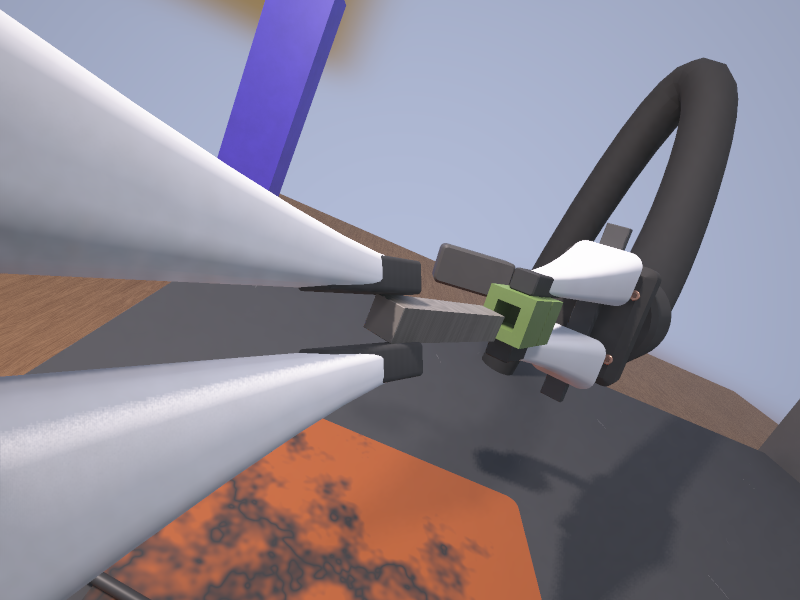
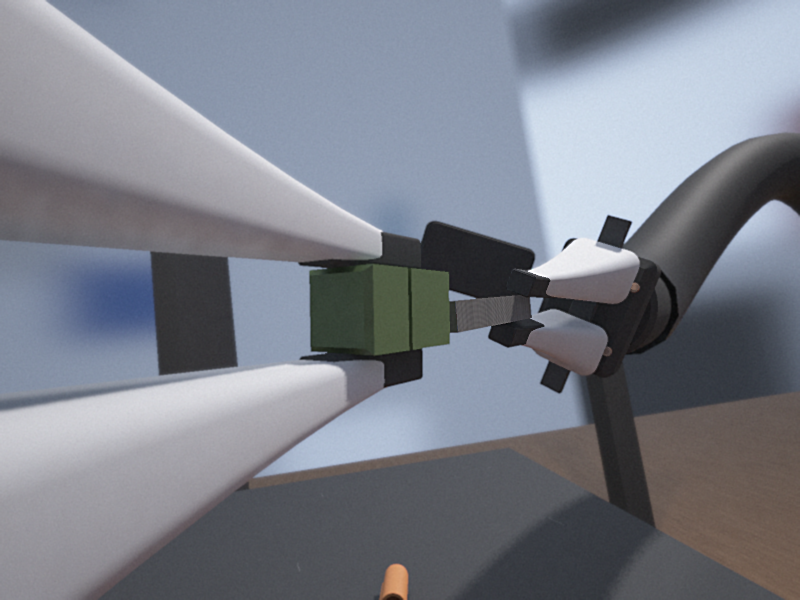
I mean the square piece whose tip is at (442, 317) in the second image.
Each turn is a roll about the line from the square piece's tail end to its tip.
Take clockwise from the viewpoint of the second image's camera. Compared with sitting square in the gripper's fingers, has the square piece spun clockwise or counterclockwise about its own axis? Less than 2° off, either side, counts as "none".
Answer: Counterclockwise

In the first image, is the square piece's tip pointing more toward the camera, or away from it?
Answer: Away
